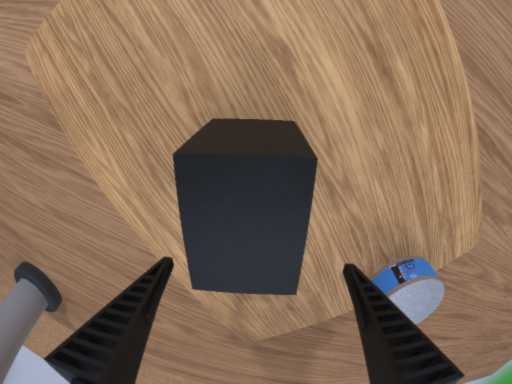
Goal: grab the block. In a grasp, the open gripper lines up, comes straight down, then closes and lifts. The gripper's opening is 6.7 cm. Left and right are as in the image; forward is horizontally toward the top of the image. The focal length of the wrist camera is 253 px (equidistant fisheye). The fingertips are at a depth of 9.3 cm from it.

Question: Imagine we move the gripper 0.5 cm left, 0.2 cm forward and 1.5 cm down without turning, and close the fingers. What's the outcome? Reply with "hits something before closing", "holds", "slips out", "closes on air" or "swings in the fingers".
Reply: closes on air
